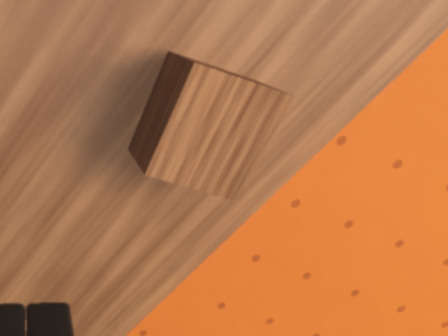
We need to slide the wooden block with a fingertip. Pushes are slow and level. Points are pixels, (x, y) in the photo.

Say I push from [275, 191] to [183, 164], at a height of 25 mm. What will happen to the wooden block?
It slides, and turns clockwise by about 40° (seen from above).
